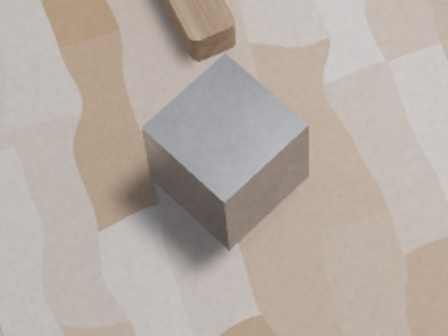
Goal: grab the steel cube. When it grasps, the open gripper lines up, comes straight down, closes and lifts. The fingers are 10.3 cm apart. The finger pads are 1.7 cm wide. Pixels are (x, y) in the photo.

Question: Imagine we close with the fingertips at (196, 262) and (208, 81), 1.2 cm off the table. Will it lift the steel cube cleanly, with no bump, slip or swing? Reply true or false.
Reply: false
